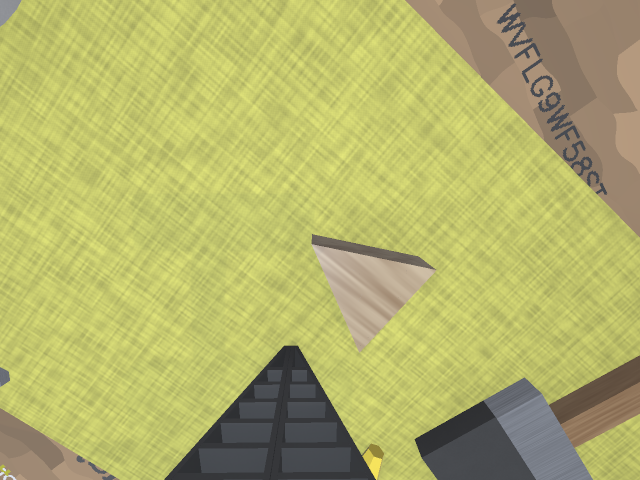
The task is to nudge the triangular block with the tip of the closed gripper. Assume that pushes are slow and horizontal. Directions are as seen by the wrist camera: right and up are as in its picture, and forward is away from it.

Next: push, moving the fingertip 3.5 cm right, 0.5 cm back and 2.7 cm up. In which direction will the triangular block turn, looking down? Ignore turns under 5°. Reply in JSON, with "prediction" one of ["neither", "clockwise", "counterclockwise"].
{"prediction": "counterclockwise"}

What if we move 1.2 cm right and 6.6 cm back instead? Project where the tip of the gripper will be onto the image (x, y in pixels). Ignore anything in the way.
[310, 447]

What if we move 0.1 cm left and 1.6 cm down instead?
[288, 390]
